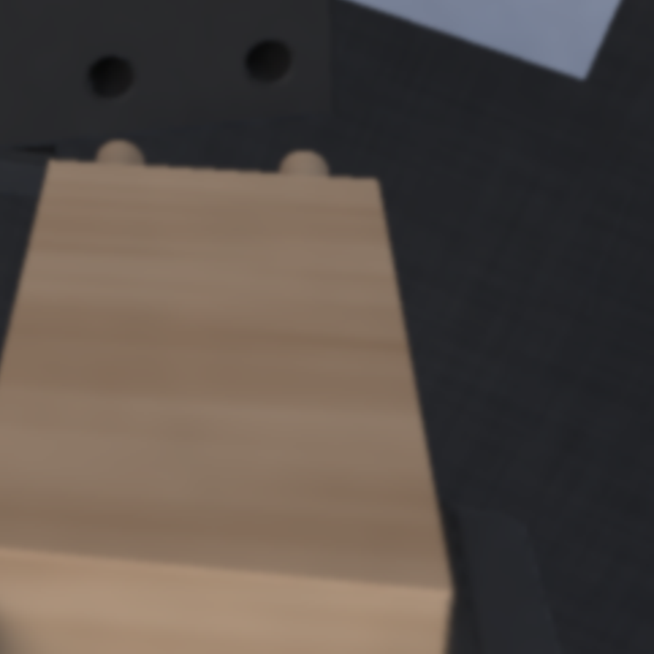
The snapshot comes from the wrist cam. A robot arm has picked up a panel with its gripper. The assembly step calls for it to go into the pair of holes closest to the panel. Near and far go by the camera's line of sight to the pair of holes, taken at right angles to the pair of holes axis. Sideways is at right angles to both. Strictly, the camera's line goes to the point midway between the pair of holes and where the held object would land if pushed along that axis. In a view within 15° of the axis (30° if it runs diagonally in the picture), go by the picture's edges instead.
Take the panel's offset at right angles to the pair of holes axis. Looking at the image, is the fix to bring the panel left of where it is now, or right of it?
The fix is to bring it right.
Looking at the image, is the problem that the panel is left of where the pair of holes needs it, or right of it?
It's left of it.
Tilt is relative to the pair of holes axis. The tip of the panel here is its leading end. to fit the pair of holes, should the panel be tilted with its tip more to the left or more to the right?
left
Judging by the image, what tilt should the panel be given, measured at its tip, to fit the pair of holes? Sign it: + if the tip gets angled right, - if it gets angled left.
-11°
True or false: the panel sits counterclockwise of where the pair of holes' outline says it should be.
False.
